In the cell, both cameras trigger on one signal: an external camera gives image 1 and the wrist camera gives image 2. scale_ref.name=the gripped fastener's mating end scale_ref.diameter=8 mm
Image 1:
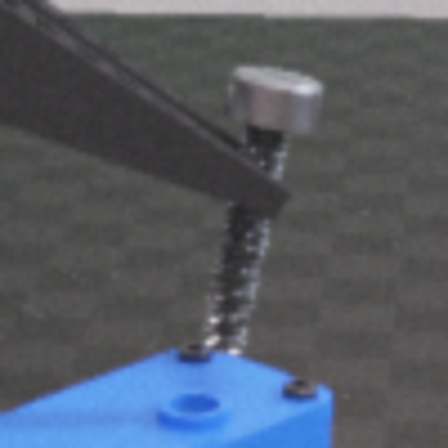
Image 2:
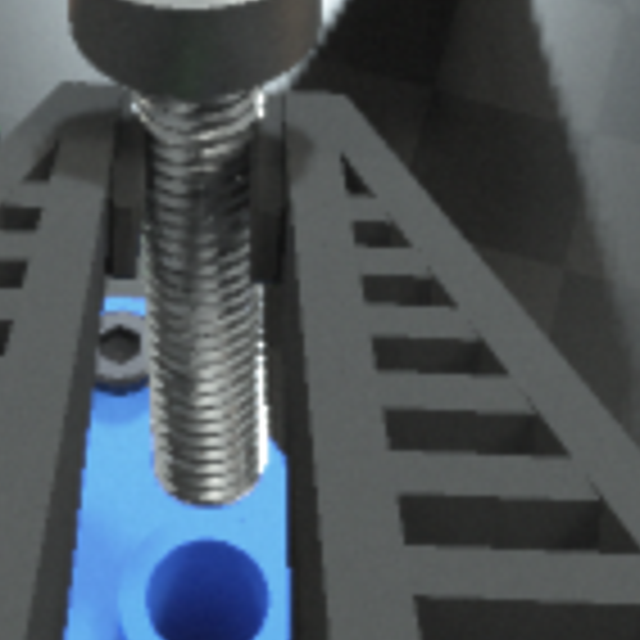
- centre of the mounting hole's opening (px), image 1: (193, 403)
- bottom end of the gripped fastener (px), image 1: (221, 348)
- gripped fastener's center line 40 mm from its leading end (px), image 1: (269, 120)
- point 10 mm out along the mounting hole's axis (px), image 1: (194, 350)
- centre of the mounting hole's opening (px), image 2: (207, 598)
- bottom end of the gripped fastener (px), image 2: (208, 465)
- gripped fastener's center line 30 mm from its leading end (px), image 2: (199, 139)
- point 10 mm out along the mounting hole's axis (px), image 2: (212, 529)
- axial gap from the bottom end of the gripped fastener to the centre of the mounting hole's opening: 10.0 mm
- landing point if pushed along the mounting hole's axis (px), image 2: (204, 535)
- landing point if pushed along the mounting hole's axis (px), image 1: (220, 401)

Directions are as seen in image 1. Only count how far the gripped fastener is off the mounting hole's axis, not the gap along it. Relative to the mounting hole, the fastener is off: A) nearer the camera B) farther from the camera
B

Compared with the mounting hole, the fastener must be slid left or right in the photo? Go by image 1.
Left

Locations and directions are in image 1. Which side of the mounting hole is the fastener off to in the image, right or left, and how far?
Right, 4.5 mm

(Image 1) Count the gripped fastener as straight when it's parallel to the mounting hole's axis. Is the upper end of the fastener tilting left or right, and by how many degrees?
Right, 11 degrees

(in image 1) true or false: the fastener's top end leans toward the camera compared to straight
false

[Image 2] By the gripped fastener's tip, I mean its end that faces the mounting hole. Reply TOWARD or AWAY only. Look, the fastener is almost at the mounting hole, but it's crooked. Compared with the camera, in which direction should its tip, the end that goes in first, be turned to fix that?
AWAY

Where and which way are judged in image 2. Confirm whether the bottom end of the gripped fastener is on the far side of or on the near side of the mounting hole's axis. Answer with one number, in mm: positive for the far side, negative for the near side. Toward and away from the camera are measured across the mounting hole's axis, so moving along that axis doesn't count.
4.6
